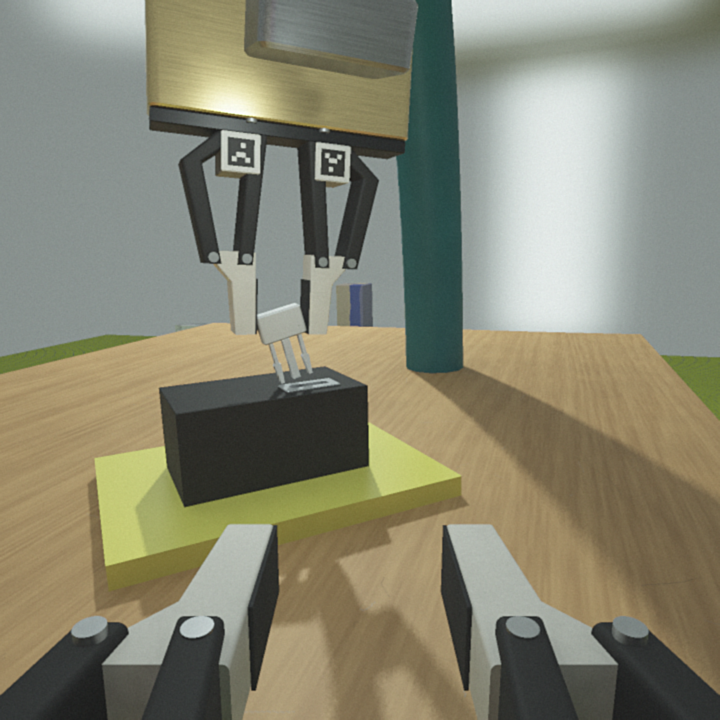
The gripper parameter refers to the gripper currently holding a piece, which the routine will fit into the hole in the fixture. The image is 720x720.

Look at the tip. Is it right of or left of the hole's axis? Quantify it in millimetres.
left, 6.4 mm
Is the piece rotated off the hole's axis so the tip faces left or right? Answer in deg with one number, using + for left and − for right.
-13
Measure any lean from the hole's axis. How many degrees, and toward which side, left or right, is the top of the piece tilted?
13 degrees, left
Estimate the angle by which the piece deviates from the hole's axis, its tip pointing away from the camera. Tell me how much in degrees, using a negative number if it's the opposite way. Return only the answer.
5
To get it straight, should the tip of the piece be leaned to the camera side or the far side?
Lean it 5° to the camera side.
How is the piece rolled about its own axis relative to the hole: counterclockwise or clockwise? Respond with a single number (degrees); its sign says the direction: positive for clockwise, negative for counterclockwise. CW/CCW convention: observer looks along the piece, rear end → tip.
5
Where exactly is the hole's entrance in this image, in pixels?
(309, 384)
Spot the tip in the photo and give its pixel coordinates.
(296, 377)
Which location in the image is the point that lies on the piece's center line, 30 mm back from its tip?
(279, 321)
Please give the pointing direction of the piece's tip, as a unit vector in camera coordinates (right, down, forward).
[0.24, 0.93, 0.30]
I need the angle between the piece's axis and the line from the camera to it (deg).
73 deg
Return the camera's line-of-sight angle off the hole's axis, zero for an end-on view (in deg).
76 deg
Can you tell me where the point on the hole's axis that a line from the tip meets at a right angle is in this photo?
(308, 378)
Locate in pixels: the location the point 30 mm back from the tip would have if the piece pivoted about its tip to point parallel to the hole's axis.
(293, 319)
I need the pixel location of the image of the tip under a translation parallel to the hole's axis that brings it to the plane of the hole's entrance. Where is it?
(296, 382)
